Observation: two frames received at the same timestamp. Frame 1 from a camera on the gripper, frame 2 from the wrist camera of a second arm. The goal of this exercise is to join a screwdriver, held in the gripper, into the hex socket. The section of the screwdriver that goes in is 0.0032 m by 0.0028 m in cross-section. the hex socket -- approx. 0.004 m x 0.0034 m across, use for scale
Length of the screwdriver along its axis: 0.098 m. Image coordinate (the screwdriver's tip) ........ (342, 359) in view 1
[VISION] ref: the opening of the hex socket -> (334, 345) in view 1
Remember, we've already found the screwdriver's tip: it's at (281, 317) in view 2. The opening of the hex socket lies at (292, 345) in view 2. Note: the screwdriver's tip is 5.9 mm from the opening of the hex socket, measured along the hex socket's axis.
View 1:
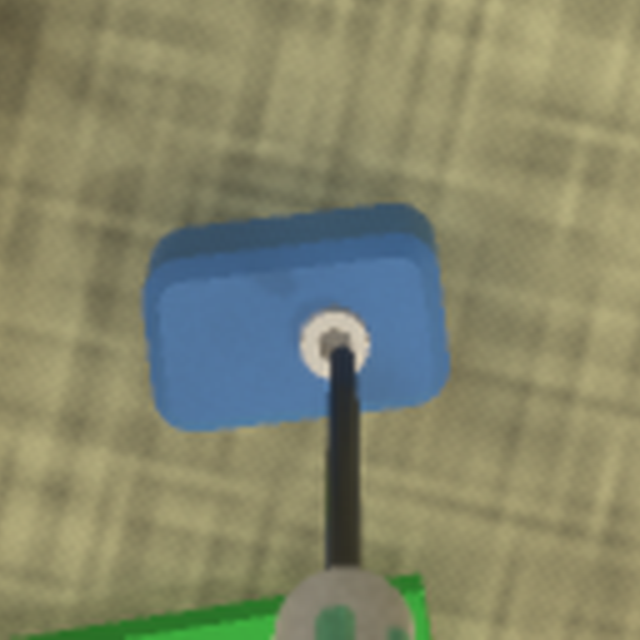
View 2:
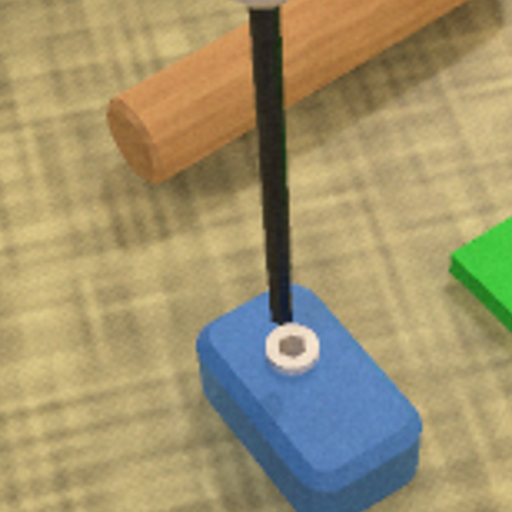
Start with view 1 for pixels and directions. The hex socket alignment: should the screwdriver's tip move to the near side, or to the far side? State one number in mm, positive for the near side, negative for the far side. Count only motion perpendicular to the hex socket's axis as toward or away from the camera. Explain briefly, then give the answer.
View 1: leading end at (342, 359), hex socket at (334, 345)
View 2: leading end at (281, 317), hex socket at (292, 345)
Let g be the gap along the axis, d the offset away from view 1's camera, and s the offset to the right in view 1
s ≈ 0.8 mm
In view 1 it looks 1.4 mm out along the axis: 0.37 g + 0.93 d = 1.4
In view 2 it looks 3.8 mm out along the axis: 0.59 g + 0.35 d + 0.73 s = 3.8
Solving: g = 6.0 mm, d = -0.9 mm
Final answer: -0.9

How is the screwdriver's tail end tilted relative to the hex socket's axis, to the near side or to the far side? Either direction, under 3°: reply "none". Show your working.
If it were straight, the screwdriver would be seen about 22° from end-on
It's seen about 22° from end-on
Its tail end leans 22 - 22 = 0°
Final answer: none

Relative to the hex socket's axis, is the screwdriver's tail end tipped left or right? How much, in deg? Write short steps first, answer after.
Leading end at (342, 359)
50 mm back along its center line: (344, 604)
If it were straight, that would be at (344, 604)
The difference has a component of 0.0 px left
At about 12.1 px/mm, that's 0.0 / 12.1 = 0.0 mm
Its tail end leans asin(0.0 / 50) = 0° that way
Final answer: 0°

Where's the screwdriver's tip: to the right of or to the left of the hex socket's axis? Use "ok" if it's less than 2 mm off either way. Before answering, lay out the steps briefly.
Leading end at (342, 359), hex socket at (334, 345)
Gap along the axis ≈ 5.9 mm
Pushed straight in, it lands at (342, 336)
Its miss has a component of 7.3 px right
Scale that way ≈ 9.36 px/mm
Offset = 7.3 / 9.36 = 0.8 mm
Final answer: ok

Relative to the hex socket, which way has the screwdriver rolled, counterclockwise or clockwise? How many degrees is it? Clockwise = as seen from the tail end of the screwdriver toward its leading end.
Hard to tell from this view: probably between 21° clockwise and 18° counterclockwise. A closer look or another angle would help.
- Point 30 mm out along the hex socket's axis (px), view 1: (334, 473)
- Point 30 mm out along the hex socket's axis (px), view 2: (284, 190)
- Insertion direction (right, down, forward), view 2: [-0.01, 0.47, 0.88]
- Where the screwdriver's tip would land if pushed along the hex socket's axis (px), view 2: (283, 344)

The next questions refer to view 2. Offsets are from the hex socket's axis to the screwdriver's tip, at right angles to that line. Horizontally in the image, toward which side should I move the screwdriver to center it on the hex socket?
The right.

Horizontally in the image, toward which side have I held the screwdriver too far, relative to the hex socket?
The left.
